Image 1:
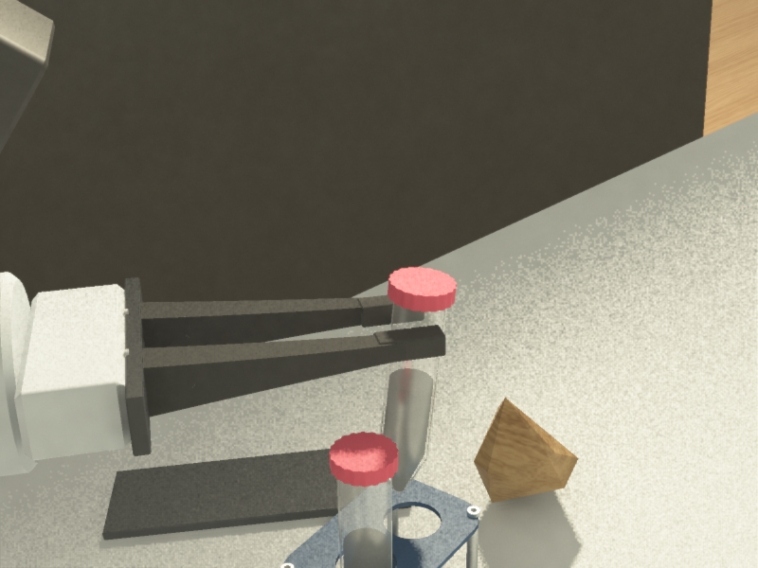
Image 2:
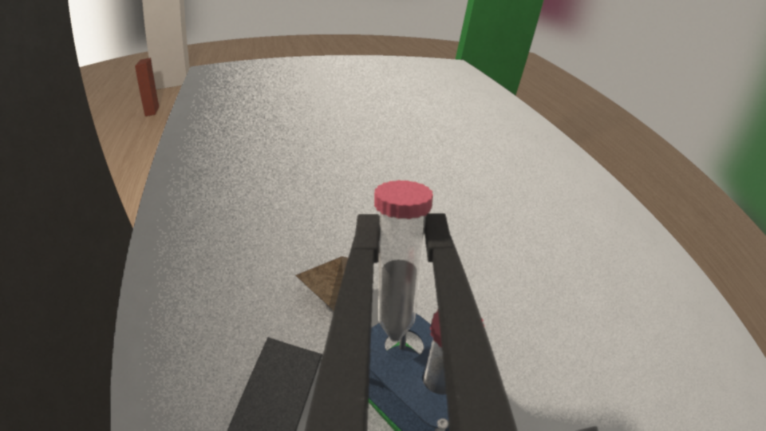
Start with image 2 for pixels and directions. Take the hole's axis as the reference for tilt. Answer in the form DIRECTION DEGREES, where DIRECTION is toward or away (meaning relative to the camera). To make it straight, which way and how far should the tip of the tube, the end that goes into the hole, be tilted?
away 6

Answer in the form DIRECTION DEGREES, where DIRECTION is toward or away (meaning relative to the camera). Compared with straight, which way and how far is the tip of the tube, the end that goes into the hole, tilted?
toward 6

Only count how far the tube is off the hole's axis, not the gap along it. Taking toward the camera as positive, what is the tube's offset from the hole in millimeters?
4.8 mm

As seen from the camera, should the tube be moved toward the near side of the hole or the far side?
far

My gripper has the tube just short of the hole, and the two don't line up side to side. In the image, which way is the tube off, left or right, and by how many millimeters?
Left, 5.9 mm
